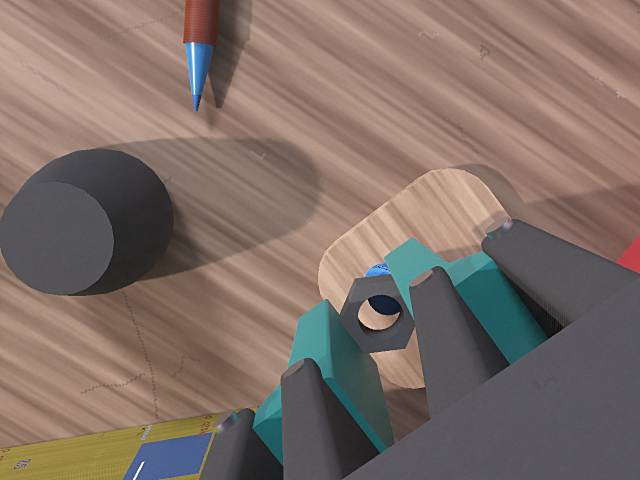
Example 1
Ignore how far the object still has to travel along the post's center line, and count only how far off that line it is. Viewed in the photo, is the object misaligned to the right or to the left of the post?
Left
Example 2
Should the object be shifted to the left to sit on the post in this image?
No
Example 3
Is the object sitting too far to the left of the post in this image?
Yes
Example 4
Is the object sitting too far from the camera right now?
Yes
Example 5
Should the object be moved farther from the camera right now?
No
